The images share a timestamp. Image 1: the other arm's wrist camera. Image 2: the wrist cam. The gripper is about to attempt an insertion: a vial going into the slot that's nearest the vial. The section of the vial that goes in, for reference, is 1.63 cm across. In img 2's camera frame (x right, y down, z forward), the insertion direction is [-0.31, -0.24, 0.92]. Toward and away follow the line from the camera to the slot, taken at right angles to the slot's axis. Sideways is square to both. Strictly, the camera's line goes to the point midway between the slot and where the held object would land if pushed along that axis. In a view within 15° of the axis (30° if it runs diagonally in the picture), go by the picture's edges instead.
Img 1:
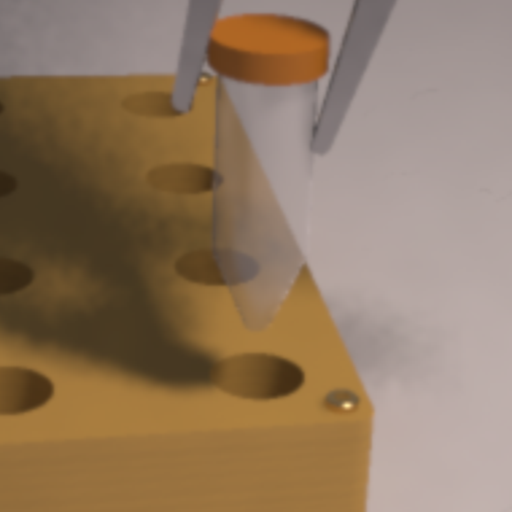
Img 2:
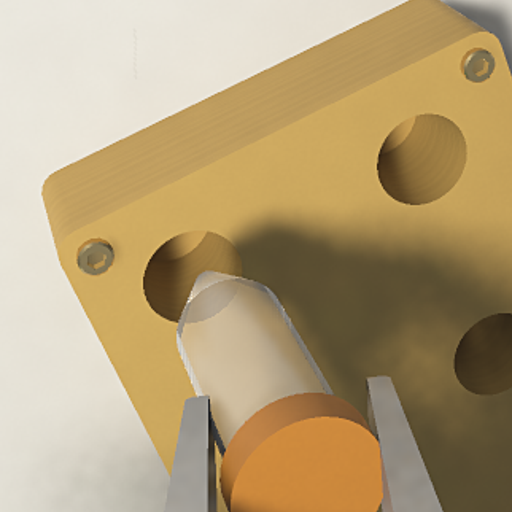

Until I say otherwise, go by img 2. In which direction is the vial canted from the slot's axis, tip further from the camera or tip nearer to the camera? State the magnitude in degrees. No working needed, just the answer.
0°
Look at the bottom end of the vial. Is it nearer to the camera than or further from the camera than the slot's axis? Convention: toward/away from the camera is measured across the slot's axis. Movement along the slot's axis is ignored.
nearer
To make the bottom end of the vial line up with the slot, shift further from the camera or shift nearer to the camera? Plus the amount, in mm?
further, 5.7 mm
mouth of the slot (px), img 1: (257, 375)
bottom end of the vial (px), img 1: (256, 325)
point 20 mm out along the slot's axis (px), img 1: (261, 276)
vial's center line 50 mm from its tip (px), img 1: (268, 49)
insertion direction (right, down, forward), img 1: [-0.09, 0.87, 0.48]
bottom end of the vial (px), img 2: (207, 282)
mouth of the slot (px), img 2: (193, 277)
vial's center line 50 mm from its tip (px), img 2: (303, 476)
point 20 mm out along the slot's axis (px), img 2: (221, 337)
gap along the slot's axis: 13.3 mm
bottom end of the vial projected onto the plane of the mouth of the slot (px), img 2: (189, 245)
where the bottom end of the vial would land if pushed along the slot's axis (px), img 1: (253, 392)
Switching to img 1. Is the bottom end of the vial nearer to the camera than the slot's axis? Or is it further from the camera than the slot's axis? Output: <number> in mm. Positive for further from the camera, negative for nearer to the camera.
-5.9
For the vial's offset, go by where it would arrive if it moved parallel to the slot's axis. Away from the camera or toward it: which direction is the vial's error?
Toward the camera.
